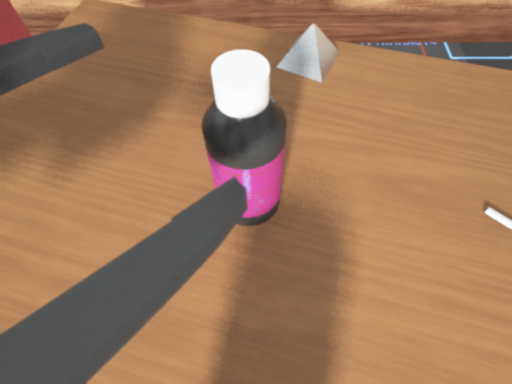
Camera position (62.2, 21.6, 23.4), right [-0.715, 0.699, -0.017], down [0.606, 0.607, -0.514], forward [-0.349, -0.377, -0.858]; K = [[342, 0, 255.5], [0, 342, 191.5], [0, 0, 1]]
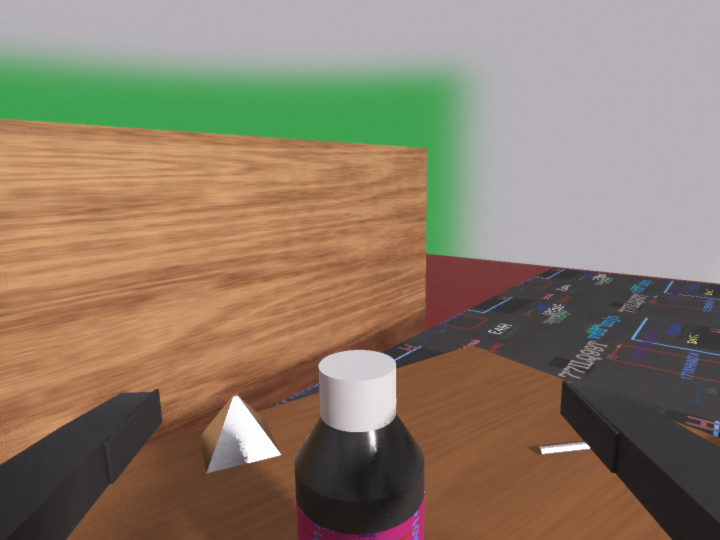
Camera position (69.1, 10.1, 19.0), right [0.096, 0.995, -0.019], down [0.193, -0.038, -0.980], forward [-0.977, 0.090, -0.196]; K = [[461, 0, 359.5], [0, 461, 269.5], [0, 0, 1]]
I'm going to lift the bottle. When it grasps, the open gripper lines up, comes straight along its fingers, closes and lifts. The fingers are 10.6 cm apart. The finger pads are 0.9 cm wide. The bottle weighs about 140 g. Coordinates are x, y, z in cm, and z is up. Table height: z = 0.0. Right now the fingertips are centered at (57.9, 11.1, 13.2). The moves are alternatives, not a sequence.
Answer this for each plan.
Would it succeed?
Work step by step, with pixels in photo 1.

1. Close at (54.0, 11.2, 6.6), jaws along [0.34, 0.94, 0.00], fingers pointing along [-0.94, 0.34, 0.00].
Open fingertips: (207, 94) and (275, 218)
Their height above the table: 6.6 cm
Way in: clear.
The fingers overlap it by 1.9 cm from their tips.
Width at the pads: 4.6 cm
Once gripped, the pads press on it about 15° from head-on.
Weight: about 140 g
Center of mass: (246, 157)
The pads can hold that.
Answer: Yes.

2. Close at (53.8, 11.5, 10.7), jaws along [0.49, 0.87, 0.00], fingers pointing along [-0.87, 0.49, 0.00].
Open fingertips: (218, 38) and (267, 184)
Their height above the table: 10.7 cm
Way in: clear.
The fingers overlap it by 1.2 cm from their tips.
Width at the pads: 2.8 cm
Once gripped, the pads press on it about 25° from head-on.
Weight: about 140 g
Center of mass: (246, 157)
The pads can hold that.
Answer: Yes.

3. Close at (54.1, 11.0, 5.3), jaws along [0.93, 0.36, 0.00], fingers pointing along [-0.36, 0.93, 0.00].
Open fingertips: (195, 227) and (267, 106)
Their height above the table: 5.3 cm
Way in: clear.
The fingers overlap it by 1.9 cm from their tips.
Width at the pads: 4.6 cm
Once gripped, the pads press on it about 15° from head-on.
Weight: about 140 g
Center of mass: (246, 157)
The pads can hold that.
Answer: Yes.

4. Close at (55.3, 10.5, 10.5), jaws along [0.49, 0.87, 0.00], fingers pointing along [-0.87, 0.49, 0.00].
Open fingertips: (189, 46) and (227, 194)
Their height above the table: 10.5 cm
Way in: clear.
Between the pads: nothing. They close 0.4 cm short of it.
Answer: No.

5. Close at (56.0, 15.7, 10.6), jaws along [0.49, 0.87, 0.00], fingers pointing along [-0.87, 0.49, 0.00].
Open fingertips: (241, 95) and (307, 289)
Their height above the table: 10.6 cm
Way in: a finger hits the bottle at (214, 106).
Answer: No.

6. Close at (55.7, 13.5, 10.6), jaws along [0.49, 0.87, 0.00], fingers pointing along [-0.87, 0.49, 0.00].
Open fingertips: (218, 72) and (271, 244)
Their height above the table: 10.6 cm
Way in: clear.
The fingers overlap it by 0.7 cm from their tips.
They only catch its edge, so the first finger pushes it aside.
Answer: No.
